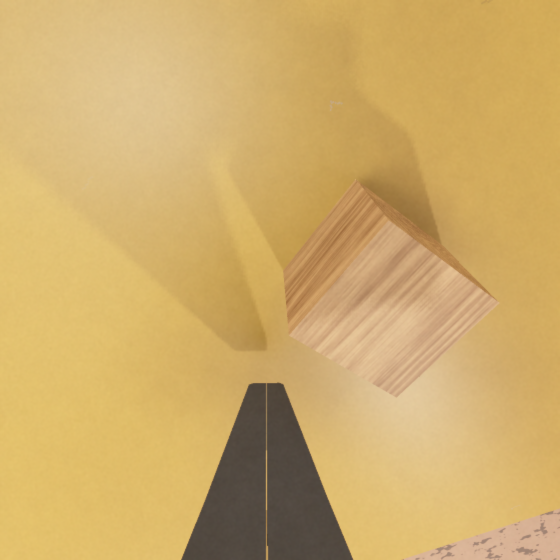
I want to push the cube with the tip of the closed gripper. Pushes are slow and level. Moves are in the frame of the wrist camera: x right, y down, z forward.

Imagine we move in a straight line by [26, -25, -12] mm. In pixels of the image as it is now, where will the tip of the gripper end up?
[355, 313]

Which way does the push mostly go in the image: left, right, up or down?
right

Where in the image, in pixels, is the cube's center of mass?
[375, 284]

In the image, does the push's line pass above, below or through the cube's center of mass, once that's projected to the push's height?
Below it

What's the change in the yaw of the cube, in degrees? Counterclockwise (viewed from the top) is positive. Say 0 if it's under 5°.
23

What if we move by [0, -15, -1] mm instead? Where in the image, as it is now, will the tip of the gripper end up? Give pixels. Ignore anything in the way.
[265, 341]
